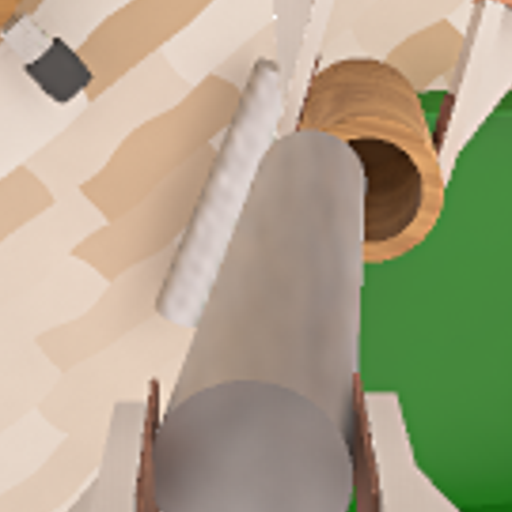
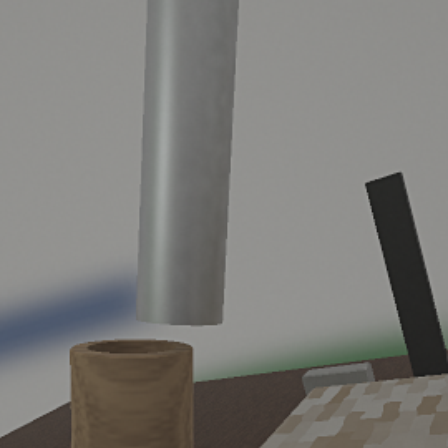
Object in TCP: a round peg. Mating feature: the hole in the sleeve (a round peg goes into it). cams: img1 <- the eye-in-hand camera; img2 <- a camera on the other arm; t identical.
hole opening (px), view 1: (367, 191)
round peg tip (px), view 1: (310, 183)
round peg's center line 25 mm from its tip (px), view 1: (301, 224)
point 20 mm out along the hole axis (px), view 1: (370, 224)
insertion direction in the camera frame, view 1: [0.04, -0.21, 0.98]
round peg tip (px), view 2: (178, 320)
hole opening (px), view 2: (131, 346)
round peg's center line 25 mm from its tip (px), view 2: (183, 215)
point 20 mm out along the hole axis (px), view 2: (130, 263)
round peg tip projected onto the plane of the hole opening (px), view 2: (178, 346)
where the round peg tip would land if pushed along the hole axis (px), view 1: (310, 173)

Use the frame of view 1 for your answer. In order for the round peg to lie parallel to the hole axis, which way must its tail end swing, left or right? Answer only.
right

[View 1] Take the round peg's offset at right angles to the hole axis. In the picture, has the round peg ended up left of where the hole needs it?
Yes

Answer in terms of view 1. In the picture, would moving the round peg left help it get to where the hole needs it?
No

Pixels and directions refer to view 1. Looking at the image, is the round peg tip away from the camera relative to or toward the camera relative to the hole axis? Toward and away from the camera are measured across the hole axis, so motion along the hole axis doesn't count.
toward

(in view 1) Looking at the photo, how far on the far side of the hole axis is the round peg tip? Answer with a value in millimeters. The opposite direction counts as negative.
-3.7

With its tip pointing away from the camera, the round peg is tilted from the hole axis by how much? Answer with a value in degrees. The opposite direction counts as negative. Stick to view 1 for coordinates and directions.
+1
